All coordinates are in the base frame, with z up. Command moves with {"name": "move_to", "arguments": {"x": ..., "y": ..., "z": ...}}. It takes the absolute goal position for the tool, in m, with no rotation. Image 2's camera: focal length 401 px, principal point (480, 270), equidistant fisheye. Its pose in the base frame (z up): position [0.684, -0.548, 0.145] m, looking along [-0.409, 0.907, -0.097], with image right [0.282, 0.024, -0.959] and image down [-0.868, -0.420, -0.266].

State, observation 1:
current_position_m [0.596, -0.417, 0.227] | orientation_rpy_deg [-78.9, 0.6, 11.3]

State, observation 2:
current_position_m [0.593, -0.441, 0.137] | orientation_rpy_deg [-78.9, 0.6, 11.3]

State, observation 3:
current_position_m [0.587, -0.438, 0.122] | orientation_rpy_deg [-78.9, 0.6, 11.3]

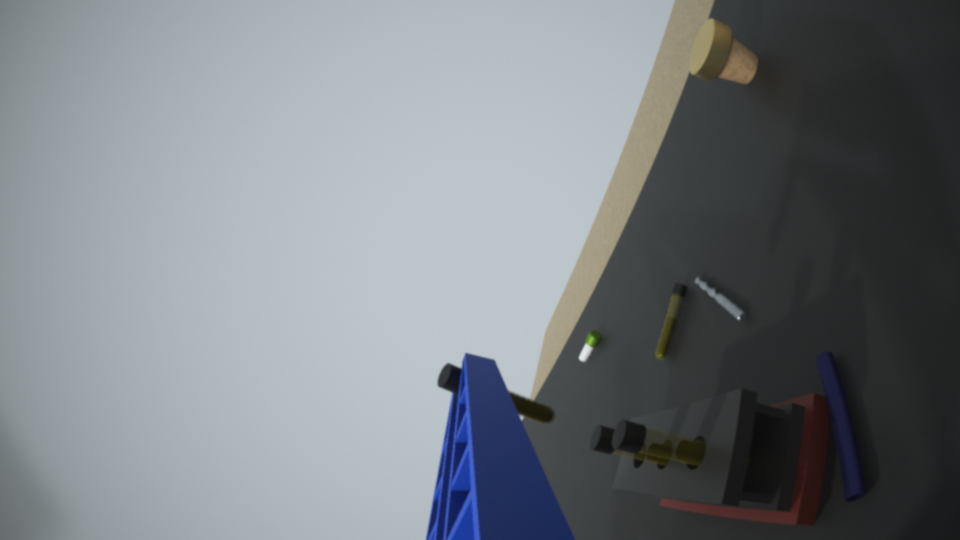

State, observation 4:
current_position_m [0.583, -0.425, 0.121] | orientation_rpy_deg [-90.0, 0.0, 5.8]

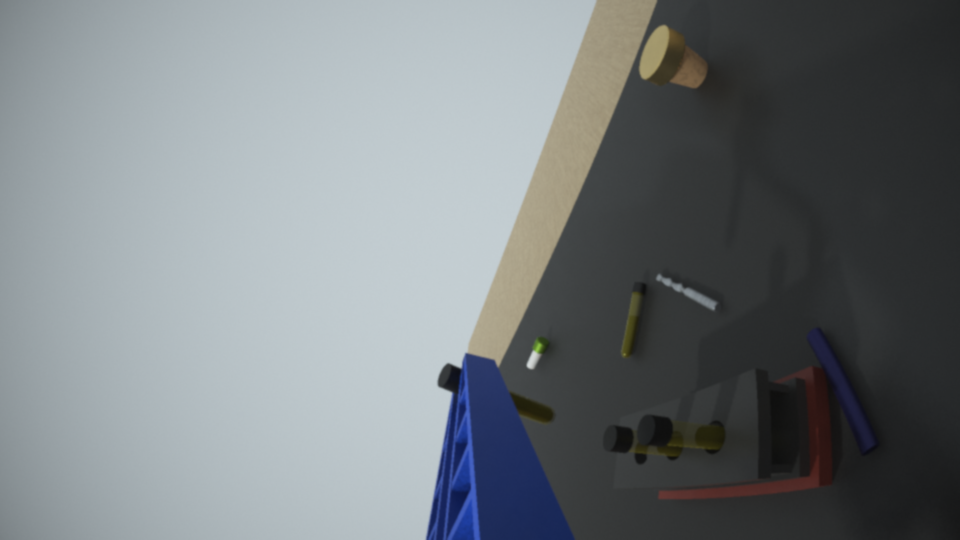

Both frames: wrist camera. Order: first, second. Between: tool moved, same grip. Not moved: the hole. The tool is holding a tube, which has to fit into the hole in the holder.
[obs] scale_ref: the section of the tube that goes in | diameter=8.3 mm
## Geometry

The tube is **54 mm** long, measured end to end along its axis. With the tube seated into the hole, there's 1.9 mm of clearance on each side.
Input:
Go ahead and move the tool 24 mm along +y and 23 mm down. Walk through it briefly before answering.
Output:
Now at [0.583, -0.425, 0.121]
Move by [0.000, 0.024, -0.023]
x: 0.583 + 0.000 = 0.583
y: -0.425 + 0.024 = -0.401
z: 0.121 - 0.023 = 0.098
So: {"name": "move_to", "arguments": {"x": 0.583, "y": -0.401, "z": 0.098}}

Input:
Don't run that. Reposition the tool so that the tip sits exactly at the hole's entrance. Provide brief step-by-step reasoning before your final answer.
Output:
Now at [0.583, -0.425, 0.121]
Move by [0.002, -0.015, -0.041]
x: 0.583 + 0.002 = 0.585
y: -0.425 - 0.015 = -0.440
z: 0.121 - 0.041 = 0.080
So: {"name": "move_to", "arguments": {"x": 0.585, "y": -0.440, "z": 0.080}}

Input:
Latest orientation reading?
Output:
[-90.0, 0.0, 5.8]

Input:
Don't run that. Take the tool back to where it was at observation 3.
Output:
{"name": "move_to", "arguments": {"x": 0.587, "y": -0.438, "z": 0.122}}
